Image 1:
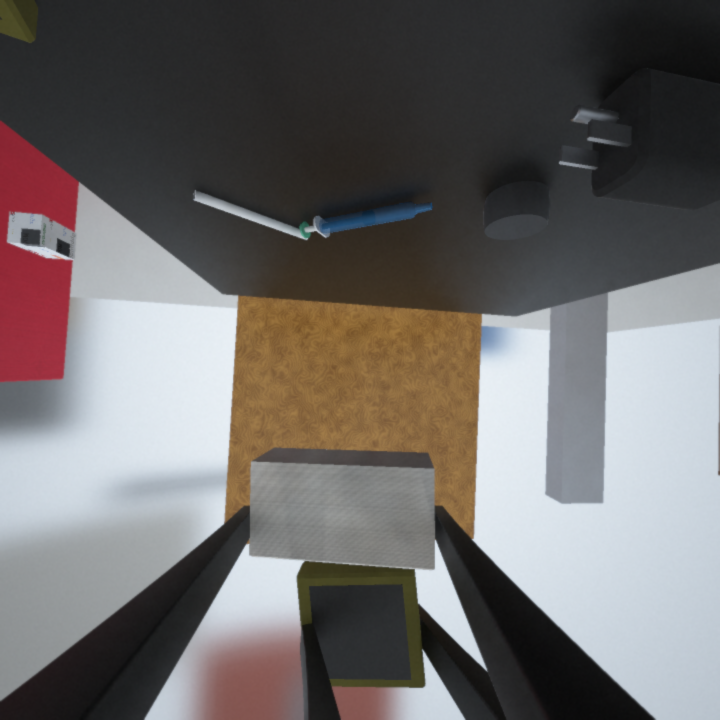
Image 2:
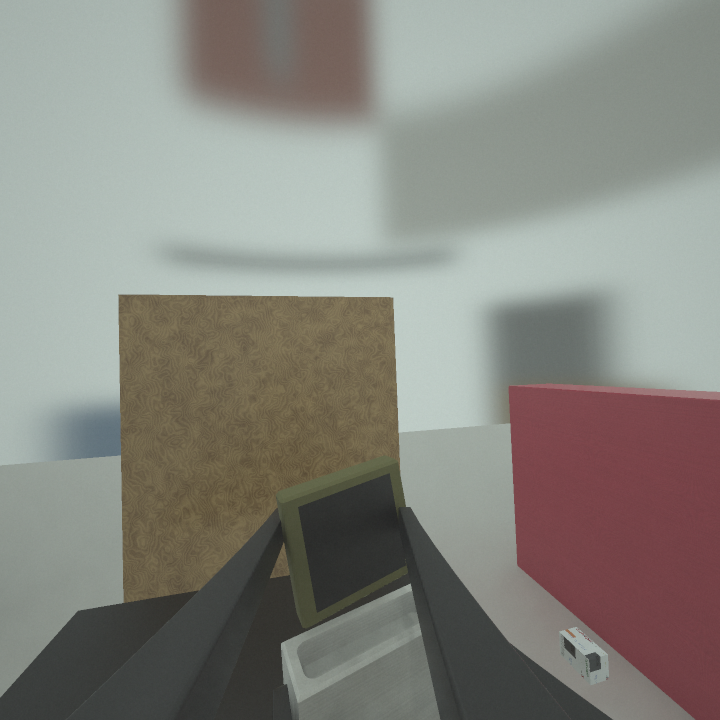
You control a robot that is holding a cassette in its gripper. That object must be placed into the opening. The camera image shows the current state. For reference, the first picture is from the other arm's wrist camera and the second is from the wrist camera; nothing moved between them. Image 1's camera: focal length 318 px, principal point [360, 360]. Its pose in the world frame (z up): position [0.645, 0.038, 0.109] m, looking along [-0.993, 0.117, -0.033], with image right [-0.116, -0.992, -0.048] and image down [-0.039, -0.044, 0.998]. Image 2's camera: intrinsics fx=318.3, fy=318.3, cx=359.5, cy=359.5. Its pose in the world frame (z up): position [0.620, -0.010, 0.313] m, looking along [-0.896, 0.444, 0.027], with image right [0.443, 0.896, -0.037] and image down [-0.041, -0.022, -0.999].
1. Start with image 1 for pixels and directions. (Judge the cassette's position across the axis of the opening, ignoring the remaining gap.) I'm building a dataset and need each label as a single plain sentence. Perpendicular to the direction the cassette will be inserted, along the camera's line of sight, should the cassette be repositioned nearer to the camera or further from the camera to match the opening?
It should be repositioned nearer to the camera.

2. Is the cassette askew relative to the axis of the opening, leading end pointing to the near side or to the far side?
near side

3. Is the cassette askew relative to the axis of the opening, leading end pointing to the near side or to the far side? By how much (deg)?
near side, 2°

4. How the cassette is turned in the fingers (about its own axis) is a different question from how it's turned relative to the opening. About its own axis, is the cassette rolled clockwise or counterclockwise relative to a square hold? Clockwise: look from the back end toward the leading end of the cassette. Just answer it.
counterclockwise

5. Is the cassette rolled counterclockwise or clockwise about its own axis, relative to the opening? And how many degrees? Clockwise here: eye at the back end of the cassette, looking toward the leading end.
0°

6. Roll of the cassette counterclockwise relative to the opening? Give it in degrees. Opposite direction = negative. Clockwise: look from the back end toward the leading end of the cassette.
0

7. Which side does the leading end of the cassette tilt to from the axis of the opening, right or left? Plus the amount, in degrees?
left, 6°
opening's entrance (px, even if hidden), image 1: [353, 549]
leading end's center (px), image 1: [355, 566]
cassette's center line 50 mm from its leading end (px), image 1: [364, 665]
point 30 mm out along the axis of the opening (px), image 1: [353, 613]
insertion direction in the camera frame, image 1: [0.01, -1.00, 0.04]
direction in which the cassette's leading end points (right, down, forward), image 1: [-0.09, -1.00, 0.01]
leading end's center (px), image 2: [360, 590]
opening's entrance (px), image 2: [370, 628]
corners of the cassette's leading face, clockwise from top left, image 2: [299, 613], [403, 558], [415, 569], [306, 629]
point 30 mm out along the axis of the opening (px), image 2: [365, 561]
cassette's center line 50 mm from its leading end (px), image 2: [341, 485]
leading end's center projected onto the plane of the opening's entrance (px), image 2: [362, 616]
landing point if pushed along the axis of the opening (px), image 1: [355, 540]

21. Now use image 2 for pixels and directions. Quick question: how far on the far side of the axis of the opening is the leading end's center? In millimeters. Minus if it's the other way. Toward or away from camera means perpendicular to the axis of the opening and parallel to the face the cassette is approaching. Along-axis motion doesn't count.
7.3

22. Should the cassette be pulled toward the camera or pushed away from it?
pulled

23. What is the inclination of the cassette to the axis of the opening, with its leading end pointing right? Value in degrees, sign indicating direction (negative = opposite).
6

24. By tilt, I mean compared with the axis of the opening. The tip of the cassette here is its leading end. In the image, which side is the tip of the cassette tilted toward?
Right
